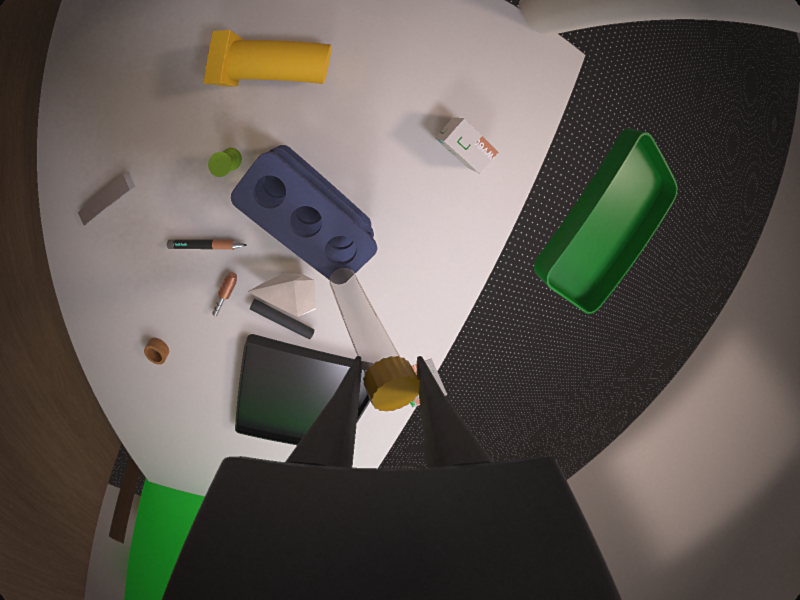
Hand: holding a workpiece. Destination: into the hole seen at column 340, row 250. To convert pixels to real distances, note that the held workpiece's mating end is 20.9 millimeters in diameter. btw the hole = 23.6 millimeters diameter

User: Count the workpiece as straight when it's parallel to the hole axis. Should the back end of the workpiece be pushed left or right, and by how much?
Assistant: Left, 12°
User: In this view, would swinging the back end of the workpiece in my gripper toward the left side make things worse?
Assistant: No
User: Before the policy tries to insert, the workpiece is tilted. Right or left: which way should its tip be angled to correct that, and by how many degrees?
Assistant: Right, 12 degrees
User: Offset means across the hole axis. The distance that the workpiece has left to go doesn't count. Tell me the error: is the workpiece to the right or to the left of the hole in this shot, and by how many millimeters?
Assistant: To the right, 1.4 millimeters
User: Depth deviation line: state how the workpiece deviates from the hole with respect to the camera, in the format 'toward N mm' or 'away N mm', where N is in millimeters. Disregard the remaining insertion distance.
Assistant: away 21.8 mm
